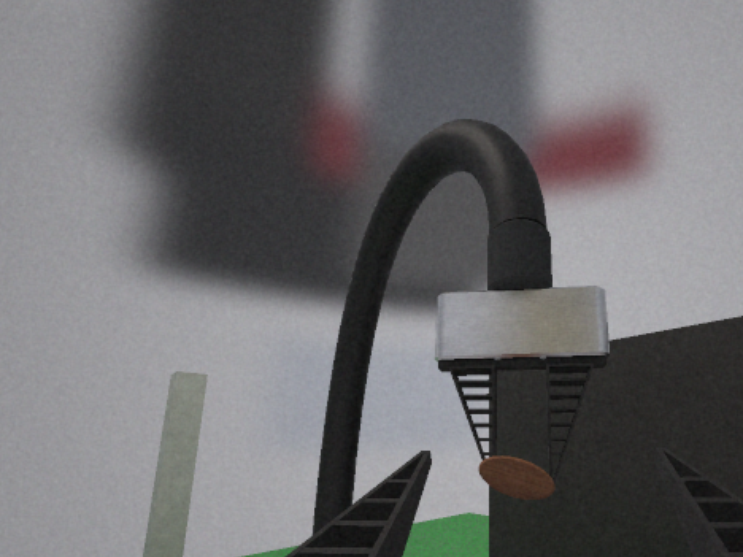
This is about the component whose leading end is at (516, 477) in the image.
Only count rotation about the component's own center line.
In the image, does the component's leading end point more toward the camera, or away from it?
toward
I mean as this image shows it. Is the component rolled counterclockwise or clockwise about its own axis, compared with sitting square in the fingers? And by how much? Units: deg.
clockwise, 17°
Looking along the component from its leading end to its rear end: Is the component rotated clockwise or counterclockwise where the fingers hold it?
clockwise
